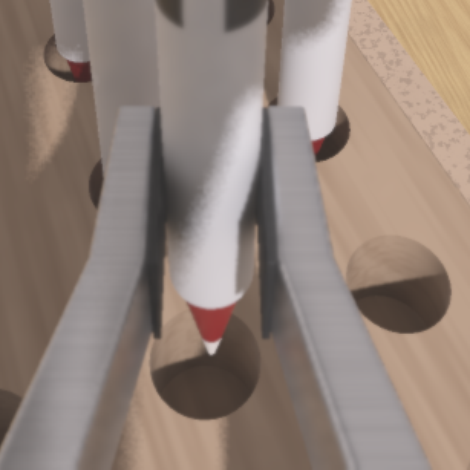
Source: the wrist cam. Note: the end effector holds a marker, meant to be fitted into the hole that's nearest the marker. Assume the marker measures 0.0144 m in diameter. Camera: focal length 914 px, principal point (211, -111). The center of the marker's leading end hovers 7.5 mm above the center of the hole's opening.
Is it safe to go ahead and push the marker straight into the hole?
Yes. It's lined up and straight, so slide it straight in.

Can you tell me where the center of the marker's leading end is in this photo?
(211, 350)

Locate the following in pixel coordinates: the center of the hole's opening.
(205, 360)

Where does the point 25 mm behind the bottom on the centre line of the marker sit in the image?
(211, 280)

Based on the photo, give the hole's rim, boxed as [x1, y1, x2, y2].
[149, 306, 260, 420]

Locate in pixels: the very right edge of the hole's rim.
(260, 360)

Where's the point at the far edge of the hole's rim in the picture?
(205, 306)

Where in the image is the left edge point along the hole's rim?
(149, 360)

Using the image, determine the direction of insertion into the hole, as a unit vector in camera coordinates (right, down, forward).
[0.00, 0.79, 0.61]

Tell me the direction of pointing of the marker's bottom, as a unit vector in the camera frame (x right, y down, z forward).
[0.00, 0.79, 0.61]

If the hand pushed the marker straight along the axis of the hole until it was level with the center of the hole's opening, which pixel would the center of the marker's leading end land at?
(211, 369)
